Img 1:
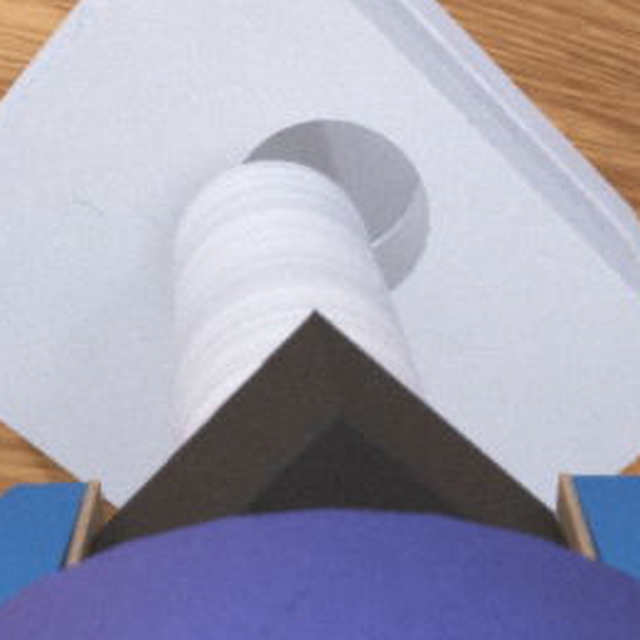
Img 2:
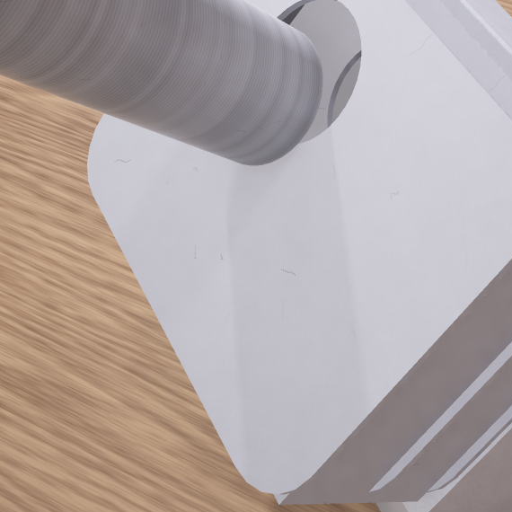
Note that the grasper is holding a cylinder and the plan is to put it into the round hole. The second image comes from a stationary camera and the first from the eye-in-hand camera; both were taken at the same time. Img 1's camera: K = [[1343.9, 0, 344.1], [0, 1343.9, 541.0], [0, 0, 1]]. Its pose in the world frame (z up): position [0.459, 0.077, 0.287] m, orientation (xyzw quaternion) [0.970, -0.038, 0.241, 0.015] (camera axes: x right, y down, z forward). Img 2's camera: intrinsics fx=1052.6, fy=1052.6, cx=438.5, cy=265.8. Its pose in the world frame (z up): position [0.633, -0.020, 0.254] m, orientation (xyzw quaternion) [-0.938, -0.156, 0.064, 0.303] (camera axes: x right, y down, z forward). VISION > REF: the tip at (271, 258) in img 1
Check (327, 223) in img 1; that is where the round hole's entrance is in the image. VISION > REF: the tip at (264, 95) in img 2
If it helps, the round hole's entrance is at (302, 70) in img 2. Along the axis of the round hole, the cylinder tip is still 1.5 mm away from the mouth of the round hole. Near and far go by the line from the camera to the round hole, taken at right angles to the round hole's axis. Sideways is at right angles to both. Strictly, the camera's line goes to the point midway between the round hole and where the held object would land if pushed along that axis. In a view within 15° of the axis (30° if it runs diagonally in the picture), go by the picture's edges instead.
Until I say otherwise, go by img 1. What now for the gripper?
Tilt the cylinder's rear end 5.5 degrees left, pivoting on its tip. Move the cylinder 8.0 mm right and 5.2 mm toward the camera. Then slide it straight in.
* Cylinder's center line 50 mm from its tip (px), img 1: (300, 414)
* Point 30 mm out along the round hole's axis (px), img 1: (328, 304)
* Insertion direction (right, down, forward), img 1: [-0.02, -0.55, 0.84]
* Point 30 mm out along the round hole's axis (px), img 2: (184, 16)
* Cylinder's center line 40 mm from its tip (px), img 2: (111, 23)
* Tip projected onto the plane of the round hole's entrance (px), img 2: (269, 97)
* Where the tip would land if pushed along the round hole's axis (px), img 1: (272, 254)

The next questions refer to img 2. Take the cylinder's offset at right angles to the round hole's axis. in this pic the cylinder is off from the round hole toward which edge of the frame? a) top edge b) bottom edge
b
